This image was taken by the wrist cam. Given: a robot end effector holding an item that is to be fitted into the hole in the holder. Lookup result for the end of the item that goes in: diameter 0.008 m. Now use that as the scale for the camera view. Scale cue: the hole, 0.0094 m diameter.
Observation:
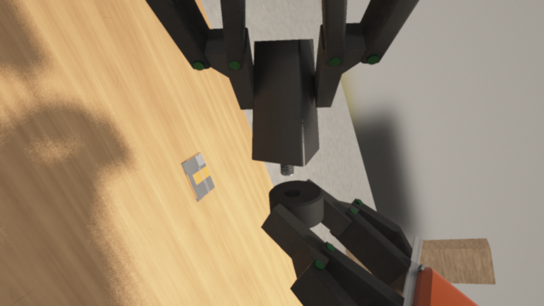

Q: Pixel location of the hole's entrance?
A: (292, 192)

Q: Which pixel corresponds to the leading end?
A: (287, 173)

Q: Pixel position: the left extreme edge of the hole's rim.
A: (284, 193)

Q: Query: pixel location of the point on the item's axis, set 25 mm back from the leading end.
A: (286, 131)

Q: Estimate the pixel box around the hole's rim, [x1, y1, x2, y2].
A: [284, 189, 300, 196]

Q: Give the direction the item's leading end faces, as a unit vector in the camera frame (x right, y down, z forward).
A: [0.04, 0.93, 0.35]

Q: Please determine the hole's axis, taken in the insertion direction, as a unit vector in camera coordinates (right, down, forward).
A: [0.07, 0.94, 0.33]

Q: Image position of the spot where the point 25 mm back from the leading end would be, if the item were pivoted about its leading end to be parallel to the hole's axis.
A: (284, 130)

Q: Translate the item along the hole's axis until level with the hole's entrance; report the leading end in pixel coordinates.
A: (288, 192)

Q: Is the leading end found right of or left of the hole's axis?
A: left

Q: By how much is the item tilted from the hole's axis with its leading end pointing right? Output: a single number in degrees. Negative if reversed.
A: -2

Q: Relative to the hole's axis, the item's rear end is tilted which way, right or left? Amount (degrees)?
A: 2 deg right
